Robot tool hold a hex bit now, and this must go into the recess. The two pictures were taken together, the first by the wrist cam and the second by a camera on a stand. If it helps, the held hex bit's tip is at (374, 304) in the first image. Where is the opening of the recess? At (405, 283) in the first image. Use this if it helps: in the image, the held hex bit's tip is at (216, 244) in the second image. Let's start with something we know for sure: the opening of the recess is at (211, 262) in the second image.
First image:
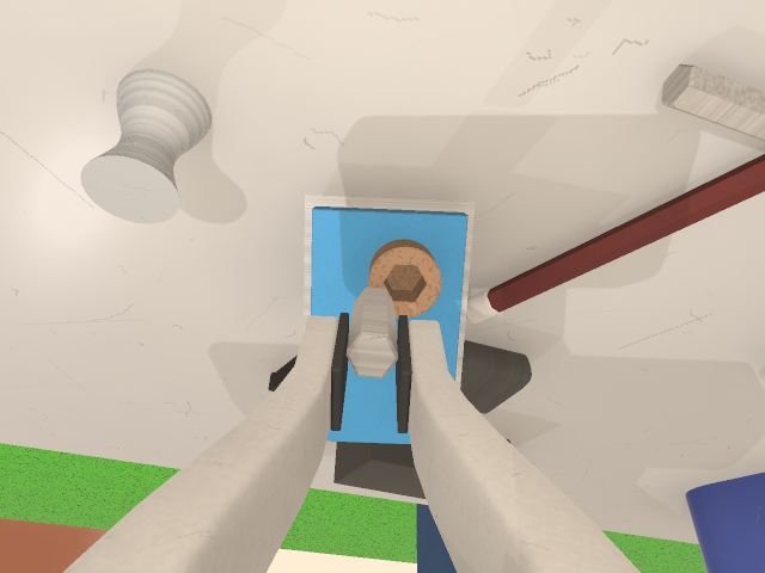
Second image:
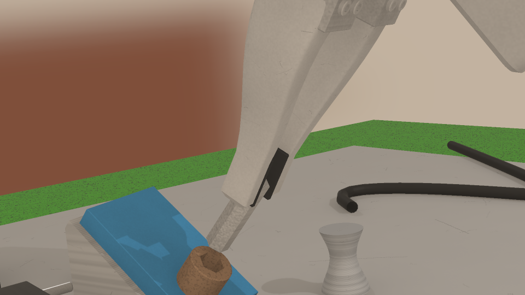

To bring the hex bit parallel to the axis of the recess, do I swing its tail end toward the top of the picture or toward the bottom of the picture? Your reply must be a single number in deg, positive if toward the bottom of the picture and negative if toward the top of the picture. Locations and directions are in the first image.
0
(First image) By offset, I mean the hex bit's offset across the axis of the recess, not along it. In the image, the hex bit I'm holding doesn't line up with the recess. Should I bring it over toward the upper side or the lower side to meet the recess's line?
upper
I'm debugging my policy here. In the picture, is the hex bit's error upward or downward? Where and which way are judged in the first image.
Downward
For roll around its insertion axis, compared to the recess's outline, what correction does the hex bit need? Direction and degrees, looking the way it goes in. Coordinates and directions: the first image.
Counterclockwise 4°
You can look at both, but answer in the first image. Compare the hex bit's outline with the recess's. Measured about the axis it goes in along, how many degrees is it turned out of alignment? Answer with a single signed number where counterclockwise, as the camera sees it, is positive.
-4 degrees
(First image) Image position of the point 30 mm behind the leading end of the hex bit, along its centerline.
(372, 348)
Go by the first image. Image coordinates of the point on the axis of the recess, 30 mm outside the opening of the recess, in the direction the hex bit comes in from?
(412, 321)
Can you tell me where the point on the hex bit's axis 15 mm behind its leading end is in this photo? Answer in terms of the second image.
(234, 216)
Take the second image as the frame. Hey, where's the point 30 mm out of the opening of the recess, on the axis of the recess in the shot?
(250, 204)
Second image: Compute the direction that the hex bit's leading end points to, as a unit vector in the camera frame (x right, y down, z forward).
[-0.48, 0.75, 0.46]
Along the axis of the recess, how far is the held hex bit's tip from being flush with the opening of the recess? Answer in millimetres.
1.8 mm
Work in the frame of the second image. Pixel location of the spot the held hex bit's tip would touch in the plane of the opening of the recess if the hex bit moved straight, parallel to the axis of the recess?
(214, 247)
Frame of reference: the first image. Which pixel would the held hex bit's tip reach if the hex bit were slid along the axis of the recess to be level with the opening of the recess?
(374, 302)
